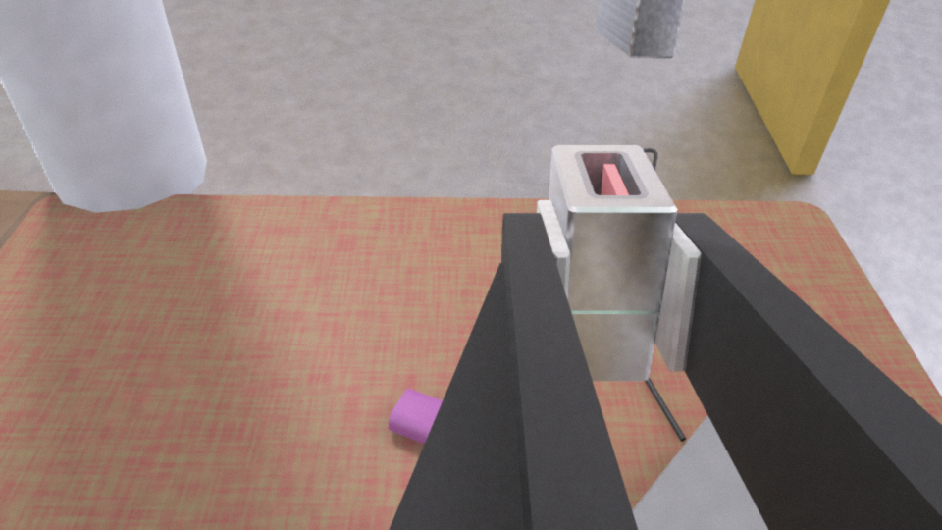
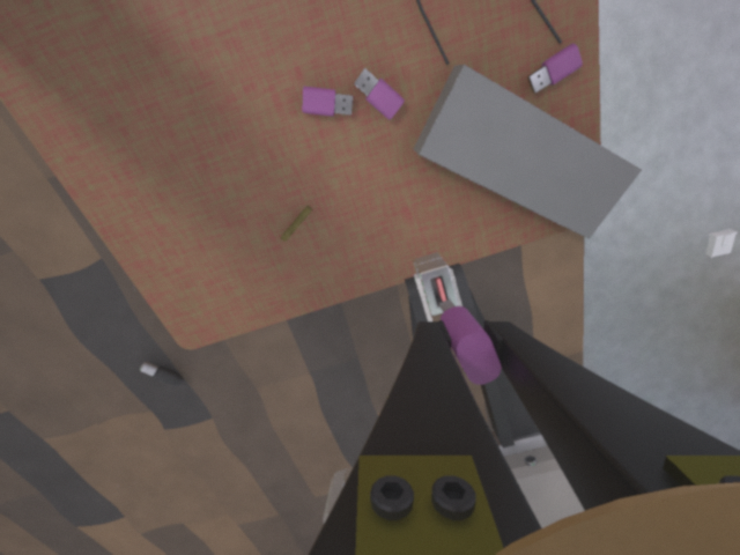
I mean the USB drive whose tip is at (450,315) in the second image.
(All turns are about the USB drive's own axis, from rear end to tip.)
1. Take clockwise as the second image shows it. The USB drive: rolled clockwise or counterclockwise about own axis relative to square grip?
counterclockwise
